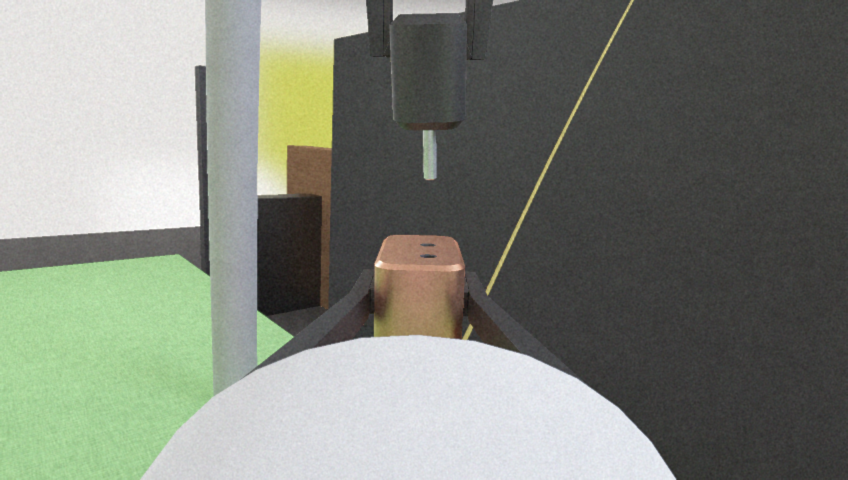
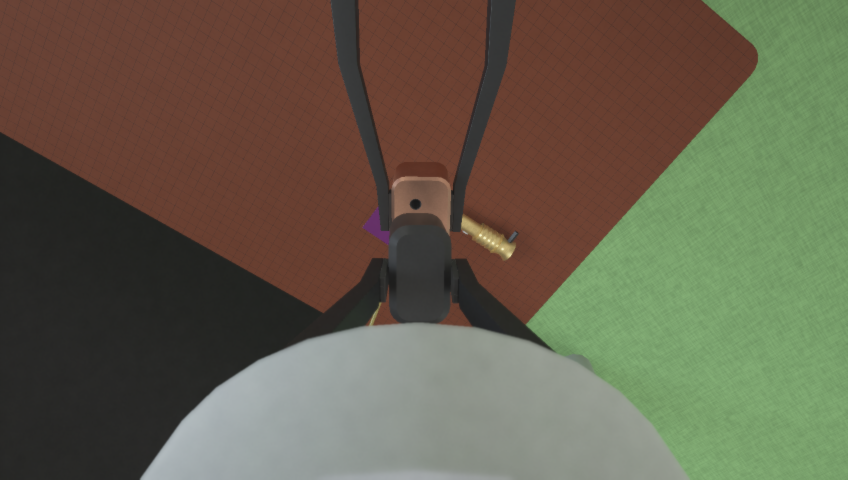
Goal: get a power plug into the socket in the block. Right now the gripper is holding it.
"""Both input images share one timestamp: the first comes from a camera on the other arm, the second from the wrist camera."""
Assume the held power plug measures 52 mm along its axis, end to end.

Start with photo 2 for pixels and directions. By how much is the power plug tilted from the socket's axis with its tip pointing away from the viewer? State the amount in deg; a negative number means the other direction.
12
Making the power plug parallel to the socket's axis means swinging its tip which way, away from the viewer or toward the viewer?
toward
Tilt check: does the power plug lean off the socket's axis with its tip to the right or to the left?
left
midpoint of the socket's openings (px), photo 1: [428, 250]
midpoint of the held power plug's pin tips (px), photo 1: [429, 171]
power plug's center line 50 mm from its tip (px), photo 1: [427, 21]
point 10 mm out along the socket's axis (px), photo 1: [428, 223]
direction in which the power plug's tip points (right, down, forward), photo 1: [0.02, 0.92, 0.39]
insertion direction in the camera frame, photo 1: [-0.03, 0.98, 0.20]
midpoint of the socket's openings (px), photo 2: [415, 221]
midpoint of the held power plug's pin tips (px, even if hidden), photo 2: [415, 247]
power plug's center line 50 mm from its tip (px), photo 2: [420, 276]
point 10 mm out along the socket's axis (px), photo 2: [415, 228]
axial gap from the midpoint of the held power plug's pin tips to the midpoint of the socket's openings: 29.0 mm
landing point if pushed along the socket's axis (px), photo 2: [415, 224]
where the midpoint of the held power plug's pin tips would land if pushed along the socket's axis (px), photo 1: [427, 249]
